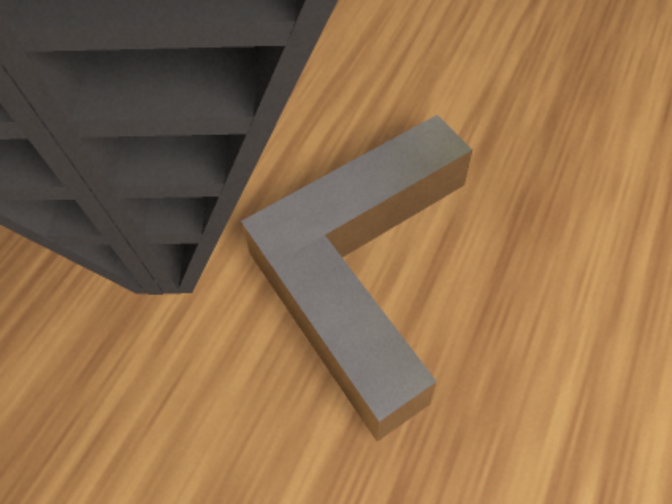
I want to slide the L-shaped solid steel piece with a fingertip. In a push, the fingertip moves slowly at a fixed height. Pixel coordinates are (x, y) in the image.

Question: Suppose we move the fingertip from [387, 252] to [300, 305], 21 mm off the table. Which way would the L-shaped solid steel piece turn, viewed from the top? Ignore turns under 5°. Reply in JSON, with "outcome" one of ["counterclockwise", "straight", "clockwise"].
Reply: {"outcome": "clockwise"}

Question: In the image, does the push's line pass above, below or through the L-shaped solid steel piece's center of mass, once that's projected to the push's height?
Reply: Below it

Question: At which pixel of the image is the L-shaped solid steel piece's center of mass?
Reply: [356, 253]
